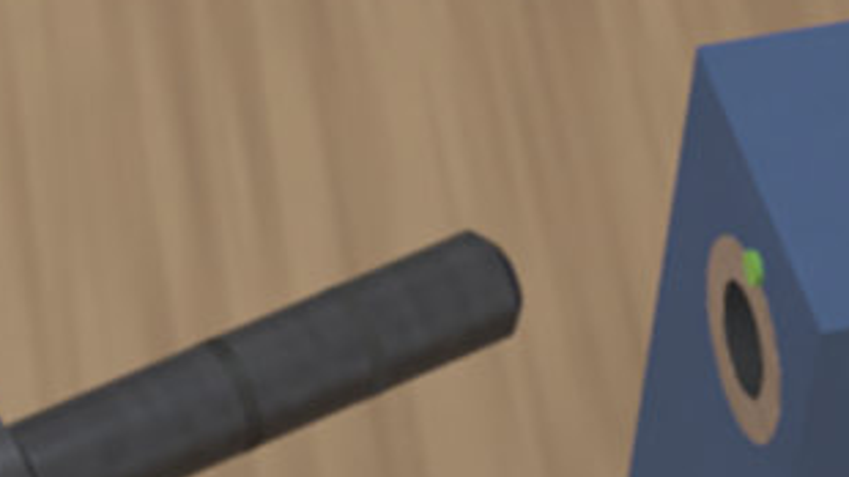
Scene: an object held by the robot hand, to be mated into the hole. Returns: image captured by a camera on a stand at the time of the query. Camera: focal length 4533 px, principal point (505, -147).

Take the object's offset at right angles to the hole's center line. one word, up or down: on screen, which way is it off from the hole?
up
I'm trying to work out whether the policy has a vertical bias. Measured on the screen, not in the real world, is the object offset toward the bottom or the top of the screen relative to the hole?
Top
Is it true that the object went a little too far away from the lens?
No
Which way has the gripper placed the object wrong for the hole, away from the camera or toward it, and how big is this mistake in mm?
Toward the camera, 7.9 mm.
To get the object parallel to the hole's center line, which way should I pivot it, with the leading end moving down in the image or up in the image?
Down
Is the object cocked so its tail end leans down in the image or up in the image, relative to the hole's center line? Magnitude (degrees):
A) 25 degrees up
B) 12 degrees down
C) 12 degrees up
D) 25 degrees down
B
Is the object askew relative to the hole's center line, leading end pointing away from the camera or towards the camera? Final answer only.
Away
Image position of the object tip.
(501, 277)
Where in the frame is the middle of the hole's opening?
(743, 339)
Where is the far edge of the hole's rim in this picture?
(726, 342)
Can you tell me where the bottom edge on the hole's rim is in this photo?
(754, 400)
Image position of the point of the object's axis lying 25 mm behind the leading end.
(91, 454)
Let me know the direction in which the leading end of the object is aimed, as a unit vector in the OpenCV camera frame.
[0.85, -0.33, 0.41]
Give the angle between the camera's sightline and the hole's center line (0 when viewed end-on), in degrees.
73 degrees
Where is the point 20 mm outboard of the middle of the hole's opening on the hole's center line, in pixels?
(404, 403)
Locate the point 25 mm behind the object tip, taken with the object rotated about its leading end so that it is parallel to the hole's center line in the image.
(49, 359)
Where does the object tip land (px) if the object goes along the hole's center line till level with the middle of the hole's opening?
(765, 229)
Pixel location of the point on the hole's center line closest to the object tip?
(486, 387)
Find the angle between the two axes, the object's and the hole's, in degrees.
15 degrees
